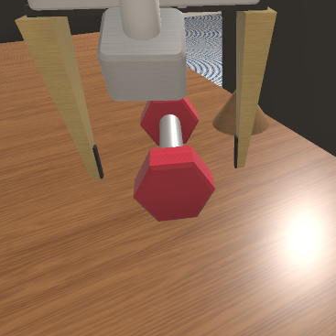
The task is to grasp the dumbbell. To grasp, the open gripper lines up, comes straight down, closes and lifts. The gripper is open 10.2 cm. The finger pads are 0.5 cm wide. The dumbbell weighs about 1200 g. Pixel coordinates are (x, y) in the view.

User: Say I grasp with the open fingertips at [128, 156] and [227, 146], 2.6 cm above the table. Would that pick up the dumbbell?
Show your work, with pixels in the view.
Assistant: Way in: clear.
The fingers overlap it by 1.6 cm from their tips.
Width at the pads: 2.3 cm
Once gripped, the pads press on it head-on.
Weight: about 1200 g
Center of mass: [171, 145], 0.6 cm horizontally from the middle of where it's gripped
The pads can hold that.
Answer: Yes.
